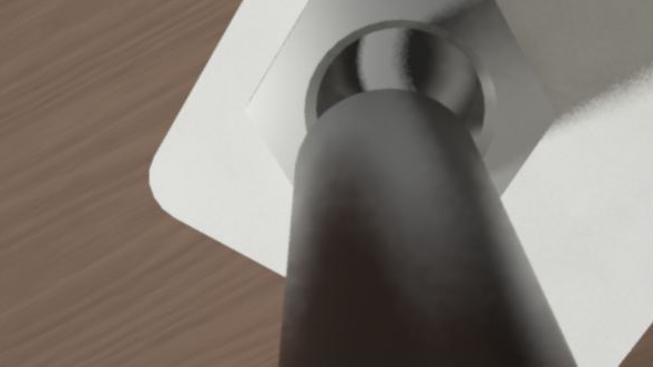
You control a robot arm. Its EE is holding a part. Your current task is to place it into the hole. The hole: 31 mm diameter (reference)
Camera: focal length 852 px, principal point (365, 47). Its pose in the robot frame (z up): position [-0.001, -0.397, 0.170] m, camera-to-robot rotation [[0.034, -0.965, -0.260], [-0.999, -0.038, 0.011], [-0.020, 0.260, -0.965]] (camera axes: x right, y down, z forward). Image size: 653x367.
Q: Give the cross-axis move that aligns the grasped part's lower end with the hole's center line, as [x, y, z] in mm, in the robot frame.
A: [5.4, -2.2, 0.0]
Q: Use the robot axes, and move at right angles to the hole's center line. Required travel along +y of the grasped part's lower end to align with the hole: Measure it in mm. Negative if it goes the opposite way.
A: -2.2
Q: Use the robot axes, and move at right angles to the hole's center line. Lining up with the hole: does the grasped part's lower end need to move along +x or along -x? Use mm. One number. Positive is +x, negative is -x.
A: +5.4
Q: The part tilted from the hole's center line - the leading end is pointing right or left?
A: Left
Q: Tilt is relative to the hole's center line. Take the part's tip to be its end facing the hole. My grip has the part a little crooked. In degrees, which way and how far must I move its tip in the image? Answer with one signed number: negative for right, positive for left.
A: -4°
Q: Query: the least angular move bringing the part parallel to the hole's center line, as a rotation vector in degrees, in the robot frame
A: [-4, 0, 0]
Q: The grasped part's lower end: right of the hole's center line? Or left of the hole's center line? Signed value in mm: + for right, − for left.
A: -2.6
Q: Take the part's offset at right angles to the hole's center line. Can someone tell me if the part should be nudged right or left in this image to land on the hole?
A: It should be nudged right.
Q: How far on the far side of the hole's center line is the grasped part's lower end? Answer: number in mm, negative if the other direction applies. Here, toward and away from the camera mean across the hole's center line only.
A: +5.2
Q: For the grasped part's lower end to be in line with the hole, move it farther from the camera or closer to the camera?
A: Closer
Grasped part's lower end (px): (387, 177)
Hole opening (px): (400, 113)
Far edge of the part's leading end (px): (390, 261)
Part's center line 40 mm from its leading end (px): (411, 314)
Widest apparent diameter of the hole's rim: 171 px
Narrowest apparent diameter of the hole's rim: 160 px
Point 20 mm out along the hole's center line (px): (402, 155)
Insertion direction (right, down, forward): [0.02, -0.26, 0.97]
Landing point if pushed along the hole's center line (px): (387, 141)
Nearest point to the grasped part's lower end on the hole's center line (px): (402, 147)
